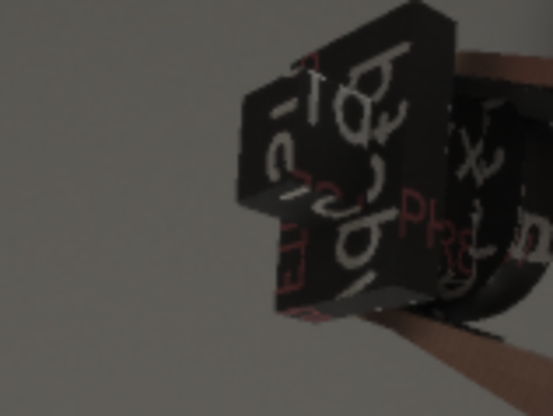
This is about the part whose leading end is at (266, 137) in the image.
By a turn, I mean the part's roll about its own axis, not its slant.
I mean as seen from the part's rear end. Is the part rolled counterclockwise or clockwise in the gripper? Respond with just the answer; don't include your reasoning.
Clockwise
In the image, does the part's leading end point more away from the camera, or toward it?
Toward
